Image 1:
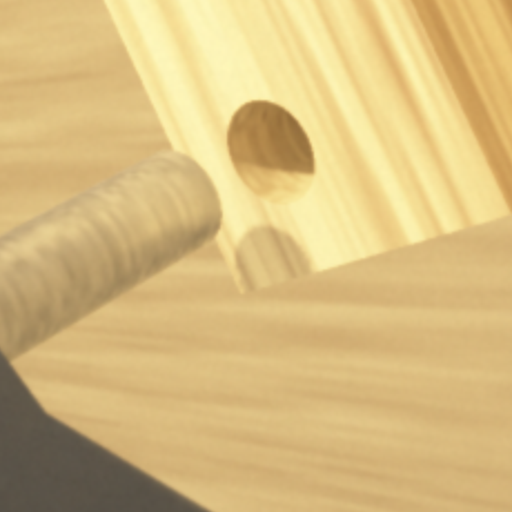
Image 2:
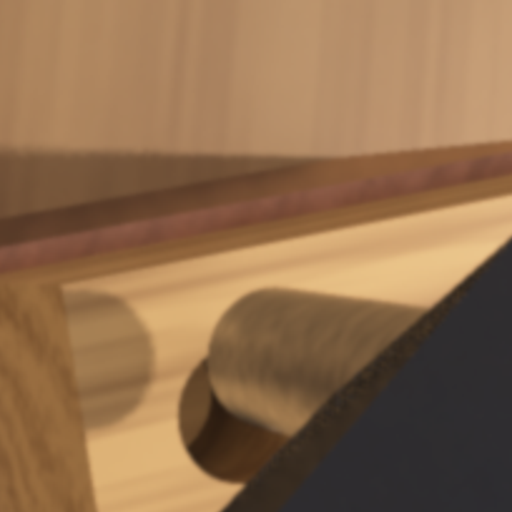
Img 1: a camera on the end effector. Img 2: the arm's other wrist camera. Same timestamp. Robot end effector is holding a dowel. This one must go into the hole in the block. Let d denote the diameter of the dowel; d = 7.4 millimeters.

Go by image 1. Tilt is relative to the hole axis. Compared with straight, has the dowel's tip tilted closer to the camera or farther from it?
Farther from the camera.
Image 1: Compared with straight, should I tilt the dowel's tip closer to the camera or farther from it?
Closer to the camera.
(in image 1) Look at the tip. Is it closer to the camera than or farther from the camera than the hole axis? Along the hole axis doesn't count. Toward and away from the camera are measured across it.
Farther
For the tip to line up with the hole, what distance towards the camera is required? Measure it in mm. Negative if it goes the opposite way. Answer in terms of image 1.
3.5
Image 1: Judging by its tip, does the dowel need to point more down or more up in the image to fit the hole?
down
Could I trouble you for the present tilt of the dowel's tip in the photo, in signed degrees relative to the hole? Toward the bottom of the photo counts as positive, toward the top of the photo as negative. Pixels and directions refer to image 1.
-2°
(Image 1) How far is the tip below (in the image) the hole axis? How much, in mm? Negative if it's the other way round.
0.1
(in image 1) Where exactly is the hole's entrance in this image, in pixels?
(269, 152)
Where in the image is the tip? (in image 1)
(180, 198)
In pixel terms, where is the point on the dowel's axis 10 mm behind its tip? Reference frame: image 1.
(83, 253)
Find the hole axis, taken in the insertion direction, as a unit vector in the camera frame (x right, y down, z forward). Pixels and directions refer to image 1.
[0.76, -0.34, 0.55]
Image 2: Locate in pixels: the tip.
(273, 356)
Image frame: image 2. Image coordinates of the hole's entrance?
(244, 413)
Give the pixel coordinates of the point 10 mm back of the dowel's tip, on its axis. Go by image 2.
(347, 372)
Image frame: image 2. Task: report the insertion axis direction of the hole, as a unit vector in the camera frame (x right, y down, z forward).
[-0.48, 0.10, 0.87]
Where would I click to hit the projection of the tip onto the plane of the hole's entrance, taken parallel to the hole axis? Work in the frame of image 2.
(229, 351)
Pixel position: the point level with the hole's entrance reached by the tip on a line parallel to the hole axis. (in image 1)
(239, 169)
